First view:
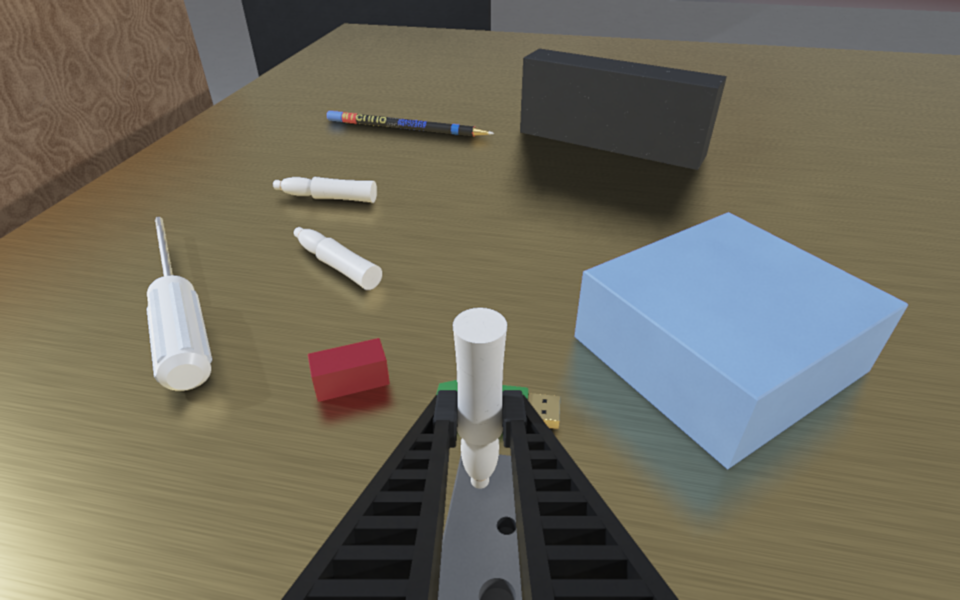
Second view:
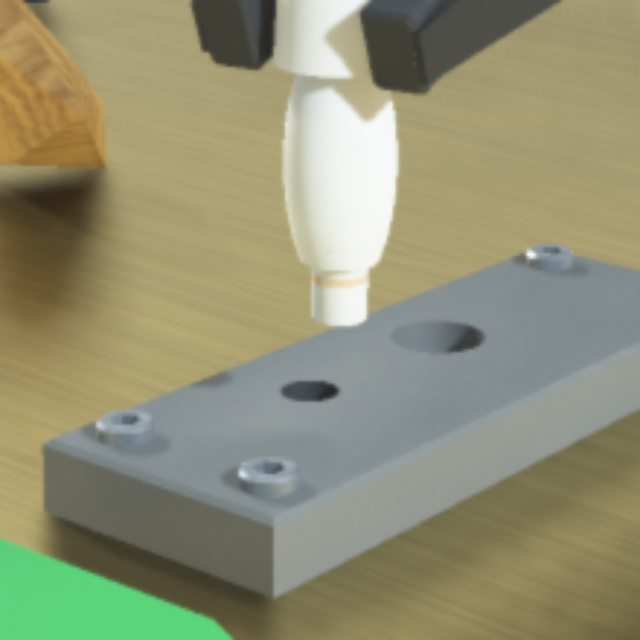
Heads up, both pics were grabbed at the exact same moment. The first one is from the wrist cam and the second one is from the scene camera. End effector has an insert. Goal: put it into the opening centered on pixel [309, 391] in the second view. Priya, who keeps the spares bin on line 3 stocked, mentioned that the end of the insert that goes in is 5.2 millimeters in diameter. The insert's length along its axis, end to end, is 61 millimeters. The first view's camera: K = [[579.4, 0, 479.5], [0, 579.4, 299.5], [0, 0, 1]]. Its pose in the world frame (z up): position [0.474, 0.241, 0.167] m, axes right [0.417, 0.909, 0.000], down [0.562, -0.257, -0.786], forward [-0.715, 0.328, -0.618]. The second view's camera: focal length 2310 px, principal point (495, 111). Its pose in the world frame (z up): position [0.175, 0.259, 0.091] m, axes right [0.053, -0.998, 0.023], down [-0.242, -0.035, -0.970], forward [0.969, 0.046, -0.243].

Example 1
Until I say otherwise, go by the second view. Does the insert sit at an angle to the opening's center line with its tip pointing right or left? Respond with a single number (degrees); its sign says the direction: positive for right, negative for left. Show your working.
Tip at (339, 317)
30 mm back along its center line: (341, 6)
If it were straight, that would be at (341, 6)
The difference has a component of 0.0 px left
At about 10.96 px/mm, that's 0.0 / 10.96 = 0.0 mm
Its upper end leans asin(0.0 / 30) = 0° that way
Final answer: 0
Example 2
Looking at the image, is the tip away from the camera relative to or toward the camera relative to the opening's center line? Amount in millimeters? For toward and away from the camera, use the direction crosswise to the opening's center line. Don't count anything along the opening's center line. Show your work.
The second view: tip at (339, 317), opening at (309, 391)
The first view: tip at (479, 481), opening at (506, 525)
Let g be the gap along the axis, d the offset away from the second view's camera, and s the offset to the right in the second view
s ≈ 2.8 mm
In the second view it looks 6.9 mm out along the axis: 0.93 g + 0.36 d = 6.9
In the first view it looks 11.7 mm out along the axis: 0.51 g - 0.69 d - 0.51 s = 11.7
Solving: g = 11.5 mm, d = -10.5 mm
Final answer: toward, 10.5 mm
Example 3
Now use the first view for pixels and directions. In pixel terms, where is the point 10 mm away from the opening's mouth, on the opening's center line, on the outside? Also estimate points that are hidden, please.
(507, 506)
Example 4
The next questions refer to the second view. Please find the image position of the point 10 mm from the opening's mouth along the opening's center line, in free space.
(310, 296)
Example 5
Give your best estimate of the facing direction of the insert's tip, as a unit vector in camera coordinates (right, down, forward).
[-0.02, 0.97, 0.24]
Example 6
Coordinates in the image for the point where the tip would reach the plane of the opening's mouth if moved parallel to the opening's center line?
(338, 430)
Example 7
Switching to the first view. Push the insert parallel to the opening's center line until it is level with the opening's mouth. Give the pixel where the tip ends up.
(479, 503)
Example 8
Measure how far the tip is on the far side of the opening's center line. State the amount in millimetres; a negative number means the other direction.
7.1
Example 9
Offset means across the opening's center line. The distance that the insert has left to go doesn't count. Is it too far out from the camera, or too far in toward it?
Too far out from the camera, 7.1 mm.
